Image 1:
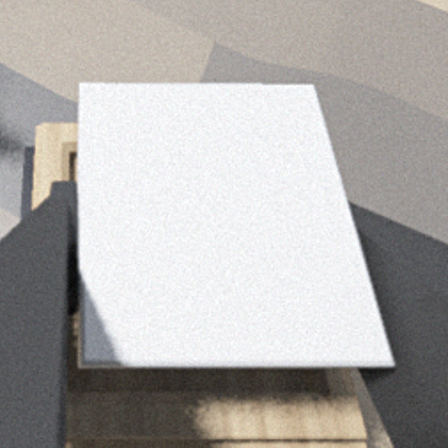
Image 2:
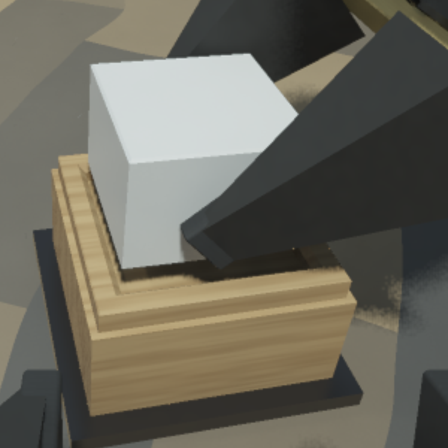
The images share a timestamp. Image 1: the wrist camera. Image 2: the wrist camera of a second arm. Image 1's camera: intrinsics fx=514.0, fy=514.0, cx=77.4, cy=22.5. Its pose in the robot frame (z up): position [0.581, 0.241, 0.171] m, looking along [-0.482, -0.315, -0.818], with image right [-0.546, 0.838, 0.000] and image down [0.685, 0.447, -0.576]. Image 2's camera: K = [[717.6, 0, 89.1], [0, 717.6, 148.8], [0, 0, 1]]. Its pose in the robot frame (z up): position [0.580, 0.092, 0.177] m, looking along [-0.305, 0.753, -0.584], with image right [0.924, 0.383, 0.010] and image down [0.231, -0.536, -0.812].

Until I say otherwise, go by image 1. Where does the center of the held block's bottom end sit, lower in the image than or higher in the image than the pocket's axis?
Higher

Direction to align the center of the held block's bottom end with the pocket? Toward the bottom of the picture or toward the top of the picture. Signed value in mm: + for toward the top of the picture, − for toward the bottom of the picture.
-1.9

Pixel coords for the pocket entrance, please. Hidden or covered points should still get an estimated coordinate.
(179, 255)

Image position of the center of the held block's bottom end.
(180, 243)

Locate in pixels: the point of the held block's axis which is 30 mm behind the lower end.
(210, 209)

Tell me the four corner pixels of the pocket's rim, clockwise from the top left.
(69, 148), (266, 148), (320, 392), (66, 392)

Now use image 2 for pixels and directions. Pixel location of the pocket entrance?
(189, 211)

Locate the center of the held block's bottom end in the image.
(184, 203)

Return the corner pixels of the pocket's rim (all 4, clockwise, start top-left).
(85, 167), (243, 150), (312, 263), (121, 288)

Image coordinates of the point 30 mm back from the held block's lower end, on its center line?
(196, 113)

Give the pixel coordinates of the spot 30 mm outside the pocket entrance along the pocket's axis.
(200, 124)

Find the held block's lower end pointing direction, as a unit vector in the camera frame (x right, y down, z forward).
[-0.02, 0.82, 0.57]

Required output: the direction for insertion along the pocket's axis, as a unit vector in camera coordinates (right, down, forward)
[-0.01, 0.81, 0.58]

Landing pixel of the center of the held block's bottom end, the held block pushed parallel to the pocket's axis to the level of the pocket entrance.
(183, 212)

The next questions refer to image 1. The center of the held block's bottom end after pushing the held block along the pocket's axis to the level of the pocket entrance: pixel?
(178, 246)

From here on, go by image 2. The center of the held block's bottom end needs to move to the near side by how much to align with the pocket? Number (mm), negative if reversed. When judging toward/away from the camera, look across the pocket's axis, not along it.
-0.6

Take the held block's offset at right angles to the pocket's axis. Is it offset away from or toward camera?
Toward

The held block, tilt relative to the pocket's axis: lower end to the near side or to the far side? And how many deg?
Near side, 1.0 deg
